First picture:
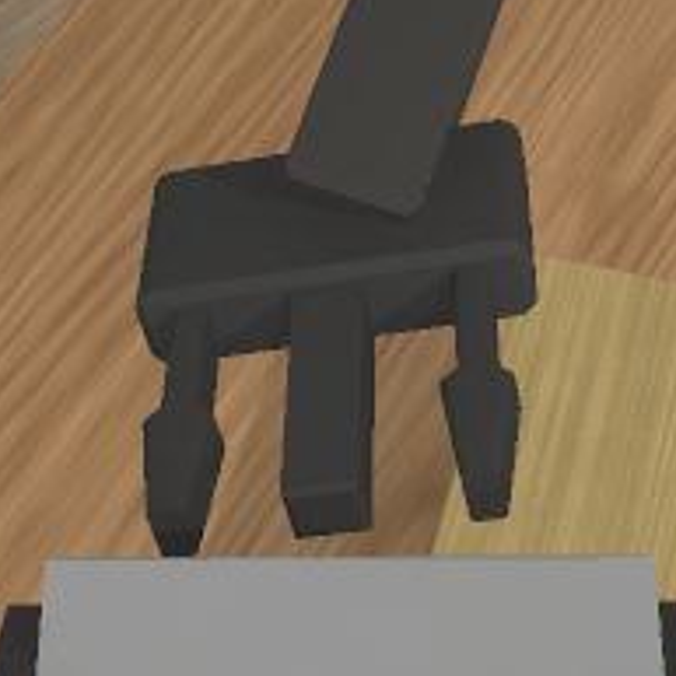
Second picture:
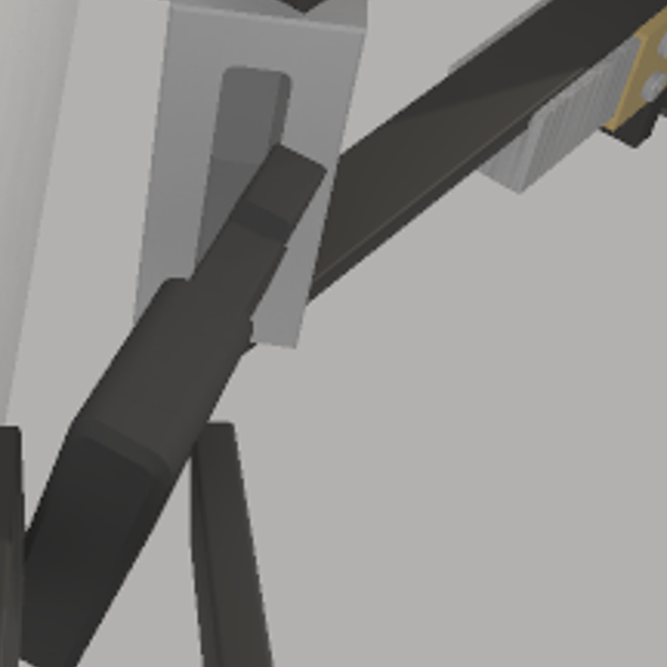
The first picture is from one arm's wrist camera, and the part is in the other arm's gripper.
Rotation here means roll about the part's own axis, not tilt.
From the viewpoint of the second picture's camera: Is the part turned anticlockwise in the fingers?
No
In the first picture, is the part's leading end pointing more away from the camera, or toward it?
Toward
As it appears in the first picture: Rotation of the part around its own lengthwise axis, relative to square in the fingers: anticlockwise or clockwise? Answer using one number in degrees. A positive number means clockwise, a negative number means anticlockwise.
-17
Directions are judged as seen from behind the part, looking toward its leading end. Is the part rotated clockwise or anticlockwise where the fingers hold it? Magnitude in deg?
17° clockwise
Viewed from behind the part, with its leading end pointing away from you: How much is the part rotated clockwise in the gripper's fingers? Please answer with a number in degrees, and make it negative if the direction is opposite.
17
